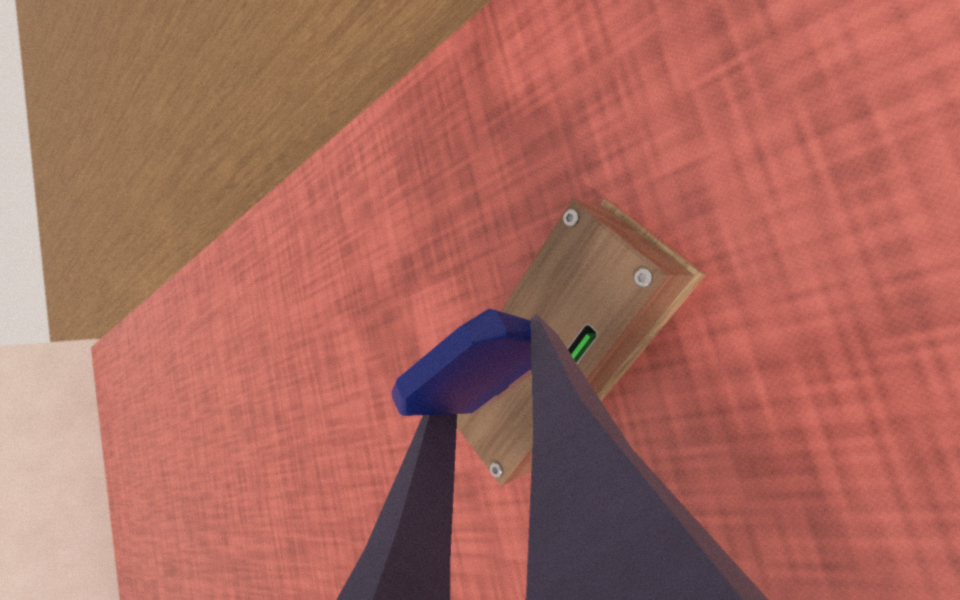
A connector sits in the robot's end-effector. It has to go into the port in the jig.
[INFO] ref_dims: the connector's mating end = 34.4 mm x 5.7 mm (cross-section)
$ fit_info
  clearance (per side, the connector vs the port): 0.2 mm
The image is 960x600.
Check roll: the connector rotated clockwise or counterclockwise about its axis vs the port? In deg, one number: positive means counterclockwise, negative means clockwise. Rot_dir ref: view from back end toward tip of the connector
-12
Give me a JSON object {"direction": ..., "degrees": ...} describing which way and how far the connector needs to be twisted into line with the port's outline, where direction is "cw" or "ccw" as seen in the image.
{"direction": "ccw", "degrees": 12}
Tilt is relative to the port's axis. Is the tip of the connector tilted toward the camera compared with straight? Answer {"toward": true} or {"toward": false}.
{"toward": false}
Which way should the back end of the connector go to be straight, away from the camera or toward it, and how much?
Away from the camera, 12 degrees.
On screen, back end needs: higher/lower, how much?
Lower, 8°
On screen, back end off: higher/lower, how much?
Higher, 8°
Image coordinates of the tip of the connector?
(522, 372)
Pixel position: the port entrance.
(567, 362)
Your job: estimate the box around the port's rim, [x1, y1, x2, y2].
[541, 325, 596, 396]
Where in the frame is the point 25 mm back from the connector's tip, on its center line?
(485, 368)
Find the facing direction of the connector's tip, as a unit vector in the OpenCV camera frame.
[0.51, 0.16, 0.84]
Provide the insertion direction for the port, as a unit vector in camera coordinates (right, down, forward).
[0.65, -0.03, 0.76]
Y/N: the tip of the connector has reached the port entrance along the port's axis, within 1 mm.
no
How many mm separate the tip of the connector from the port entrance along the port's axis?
29.9 mm
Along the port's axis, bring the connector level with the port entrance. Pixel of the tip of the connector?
(567, 361)
